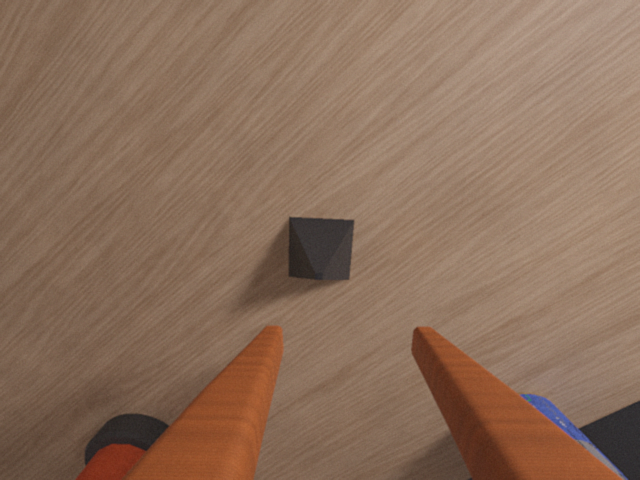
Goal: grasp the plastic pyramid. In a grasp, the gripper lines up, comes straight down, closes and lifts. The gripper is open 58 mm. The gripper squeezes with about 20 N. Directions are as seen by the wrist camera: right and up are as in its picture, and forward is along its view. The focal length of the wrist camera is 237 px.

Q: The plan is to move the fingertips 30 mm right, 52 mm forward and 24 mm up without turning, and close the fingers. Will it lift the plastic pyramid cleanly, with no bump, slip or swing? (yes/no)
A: no

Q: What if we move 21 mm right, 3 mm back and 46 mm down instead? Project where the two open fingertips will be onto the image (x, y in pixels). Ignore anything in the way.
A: (328, 446) and (462, 448)

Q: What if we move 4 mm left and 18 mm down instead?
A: (274, 378) and (403, 379)

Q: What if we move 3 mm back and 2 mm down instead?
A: (281, 346) and (414, 346)

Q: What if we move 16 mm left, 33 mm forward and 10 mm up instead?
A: (265, 298) and (363, 298)

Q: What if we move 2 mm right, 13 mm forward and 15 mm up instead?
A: (290, 299) and (405, 299)

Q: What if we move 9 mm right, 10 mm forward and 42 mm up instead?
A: (303, 246) and (421, 246)

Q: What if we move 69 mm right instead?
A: (434, 339) and (565, 340)

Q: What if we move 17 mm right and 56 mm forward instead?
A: (320, 305) and (405, 305)
